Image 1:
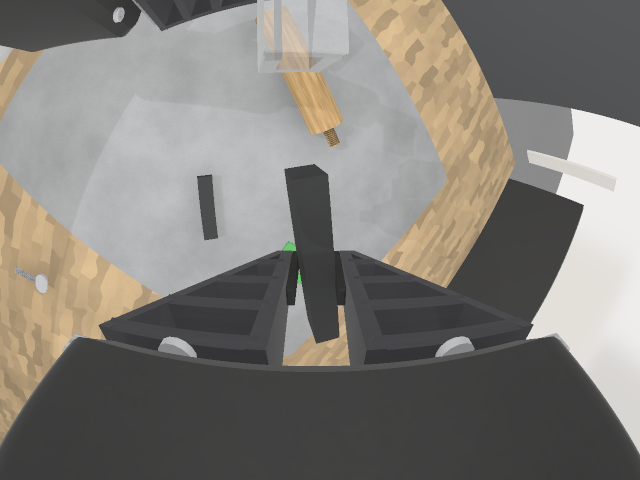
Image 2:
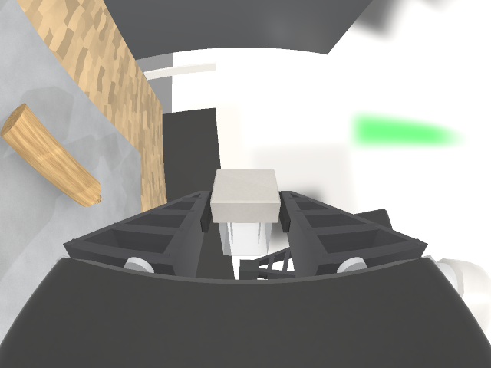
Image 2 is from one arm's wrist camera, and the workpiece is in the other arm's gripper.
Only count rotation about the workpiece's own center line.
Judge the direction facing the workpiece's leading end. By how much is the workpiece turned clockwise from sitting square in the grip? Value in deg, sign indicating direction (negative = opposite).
-15

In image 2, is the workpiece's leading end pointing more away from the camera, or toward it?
toward

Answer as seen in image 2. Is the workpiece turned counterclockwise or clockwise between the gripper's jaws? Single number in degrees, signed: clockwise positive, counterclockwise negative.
-15

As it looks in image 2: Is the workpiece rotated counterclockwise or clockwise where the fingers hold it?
counterclockwise
